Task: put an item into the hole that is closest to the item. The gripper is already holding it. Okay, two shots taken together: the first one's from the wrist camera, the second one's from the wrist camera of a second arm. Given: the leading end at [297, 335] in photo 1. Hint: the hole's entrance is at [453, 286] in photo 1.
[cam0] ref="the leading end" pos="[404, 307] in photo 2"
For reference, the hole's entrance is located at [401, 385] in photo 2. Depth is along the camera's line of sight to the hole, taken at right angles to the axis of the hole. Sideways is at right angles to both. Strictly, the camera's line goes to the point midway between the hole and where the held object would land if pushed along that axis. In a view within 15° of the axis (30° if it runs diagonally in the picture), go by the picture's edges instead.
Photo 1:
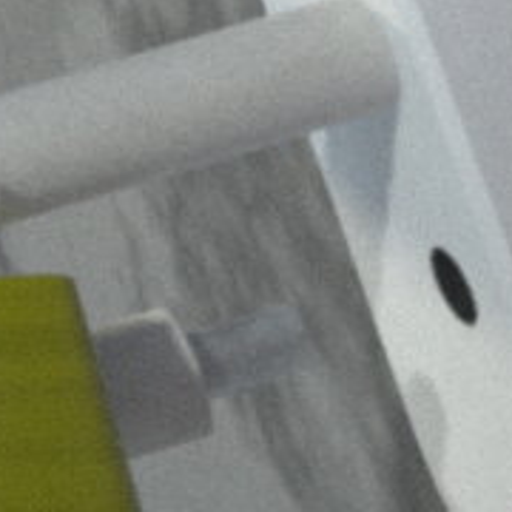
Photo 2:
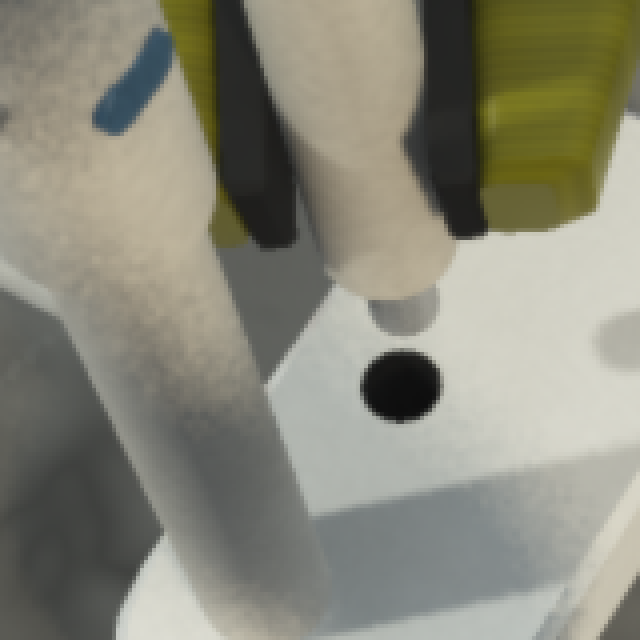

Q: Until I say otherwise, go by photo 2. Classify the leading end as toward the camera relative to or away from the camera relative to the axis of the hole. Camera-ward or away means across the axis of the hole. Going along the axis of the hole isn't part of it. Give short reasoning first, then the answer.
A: Photo 2: leading end at [404, 307], hole at [401, 385]
Photo 1: leading end at [297, 335], hole at [453, 286]
Let g be the gap along the axis, d the offset away from photo 2's camera, and s the offset to the right in photo 2
s ≈ 1.3 mm
In photo 2 it looks 4.3 mm out along the axis: 0.47 g + 0.88 d - 0.01 s = 4.3
In photo 1 it looks 10.3 mm out along the axis: 0.93 g - 0.19 d + 0.33 s = 10.3
Solving: g = 10.5 mm, d = -0.7 mm
Answer: toward
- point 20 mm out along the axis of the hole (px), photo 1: [165, 375]
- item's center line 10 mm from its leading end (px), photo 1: [154, 380]
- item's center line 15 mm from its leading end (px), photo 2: [370, 168]
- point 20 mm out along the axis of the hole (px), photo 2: [358, 216]
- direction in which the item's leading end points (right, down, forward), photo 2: [0.00, 0.31, 0.95]
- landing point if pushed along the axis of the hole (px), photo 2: [425, 390]
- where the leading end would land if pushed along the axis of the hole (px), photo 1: [445, 289]
